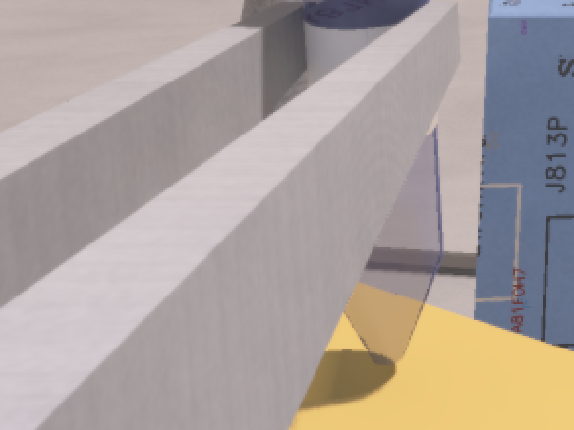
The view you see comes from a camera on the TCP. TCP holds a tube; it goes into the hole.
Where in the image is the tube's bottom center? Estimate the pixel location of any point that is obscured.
(388, 357)
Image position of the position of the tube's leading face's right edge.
(403, 355)
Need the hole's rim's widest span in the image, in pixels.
133 px
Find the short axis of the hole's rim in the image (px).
49 px
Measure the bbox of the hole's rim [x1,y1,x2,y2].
[263, 349, 396, 400]
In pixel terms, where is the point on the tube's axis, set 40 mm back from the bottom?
(368, 14)
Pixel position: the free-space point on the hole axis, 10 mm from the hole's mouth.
(335, 284)
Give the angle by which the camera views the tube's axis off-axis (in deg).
61°
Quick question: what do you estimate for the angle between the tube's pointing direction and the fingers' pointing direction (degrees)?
90°
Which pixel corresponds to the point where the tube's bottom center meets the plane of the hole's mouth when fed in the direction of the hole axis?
(388, 373)
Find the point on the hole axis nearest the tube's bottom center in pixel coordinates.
(331, 358)
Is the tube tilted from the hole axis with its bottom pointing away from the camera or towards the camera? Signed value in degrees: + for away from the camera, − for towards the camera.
8
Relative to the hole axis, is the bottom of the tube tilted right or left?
Right
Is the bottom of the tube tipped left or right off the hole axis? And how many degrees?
Right, 5°
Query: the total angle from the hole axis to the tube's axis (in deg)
10°
